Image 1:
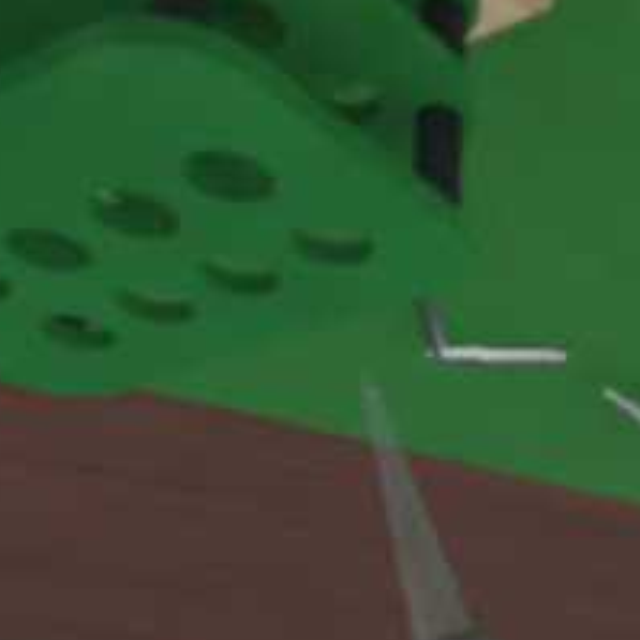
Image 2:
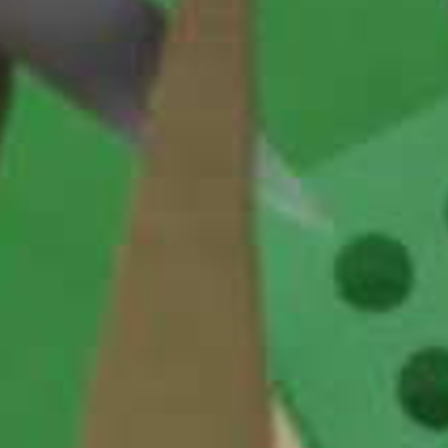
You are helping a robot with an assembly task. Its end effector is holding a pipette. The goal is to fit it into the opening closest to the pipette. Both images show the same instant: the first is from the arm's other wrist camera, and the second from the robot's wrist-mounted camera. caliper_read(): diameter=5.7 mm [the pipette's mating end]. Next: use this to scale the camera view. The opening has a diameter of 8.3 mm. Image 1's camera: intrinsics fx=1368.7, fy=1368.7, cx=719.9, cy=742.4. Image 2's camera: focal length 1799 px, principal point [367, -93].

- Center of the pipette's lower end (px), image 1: [364, 374]
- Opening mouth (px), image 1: [331, 244]
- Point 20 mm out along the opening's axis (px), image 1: [320, 430]
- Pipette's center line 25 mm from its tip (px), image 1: [434, 604]
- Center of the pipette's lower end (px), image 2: [331, 231]
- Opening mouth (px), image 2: [374, 272]
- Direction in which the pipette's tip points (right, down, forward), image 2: [0.31, 0.43, 0.85]
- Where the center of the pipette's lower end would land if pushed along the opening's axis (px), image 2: [333, 272]
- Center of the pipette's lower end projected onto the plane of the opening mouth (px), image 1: [371, 244]

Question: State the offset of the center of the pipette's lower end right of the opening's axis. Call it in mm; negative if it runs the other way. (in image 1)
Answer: +3.9

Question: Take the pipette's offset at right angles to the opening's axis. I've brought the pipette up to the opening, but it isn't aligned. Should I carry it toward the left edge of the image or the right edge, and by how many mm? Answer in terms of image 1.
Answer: The left edge, 3.9 mm

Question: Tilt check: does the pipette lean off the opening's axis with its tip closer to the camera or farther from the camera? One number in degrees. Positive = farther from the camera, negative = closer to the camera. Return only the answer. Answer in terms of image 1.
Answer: +6

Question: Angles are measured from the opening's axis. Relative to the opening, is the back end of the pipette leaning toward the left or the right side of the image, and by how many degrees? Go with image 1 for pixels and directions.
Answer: Toward the right side, 17 degrees

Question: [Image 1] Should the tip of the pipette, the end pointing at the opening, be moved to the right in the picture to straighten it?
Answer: Yes
